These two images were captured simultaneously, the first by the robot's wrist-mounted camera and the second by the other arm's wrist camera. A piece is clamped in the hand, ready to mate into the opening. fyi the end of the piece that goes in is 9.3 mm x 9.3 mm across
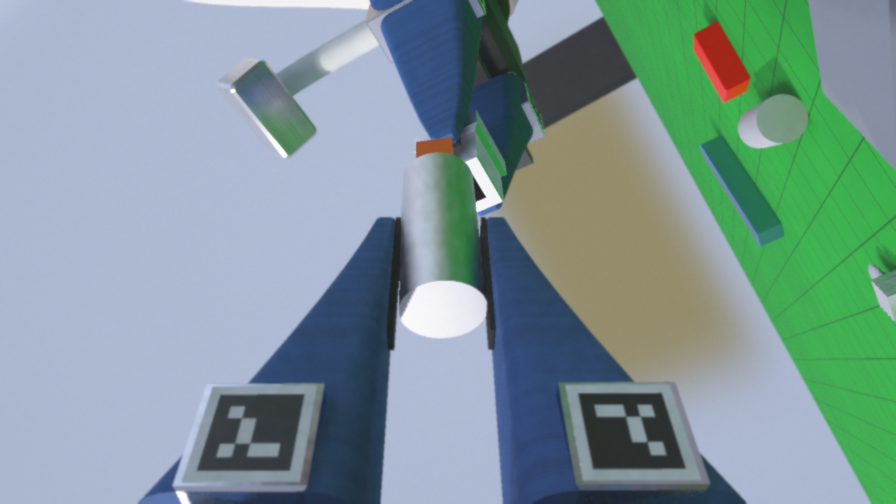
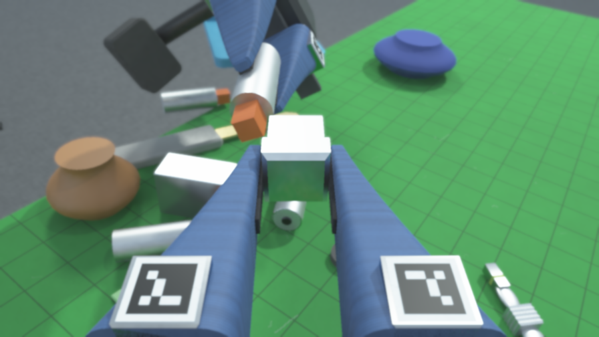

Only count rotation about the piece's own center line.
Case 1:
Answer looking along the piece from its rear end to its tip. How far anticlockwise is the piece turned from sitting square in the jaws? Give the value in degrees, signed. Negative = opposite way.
+8
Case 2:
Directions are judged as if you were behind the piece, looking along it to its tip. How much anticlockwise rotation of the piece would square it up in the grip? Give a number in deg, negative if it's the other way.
-8
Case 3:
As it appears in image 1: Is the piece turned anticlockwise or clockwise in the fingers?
anticlockwise
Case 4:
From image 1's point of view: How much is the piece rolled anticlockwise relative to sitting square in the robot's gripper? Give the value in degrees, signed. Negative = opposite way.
+8
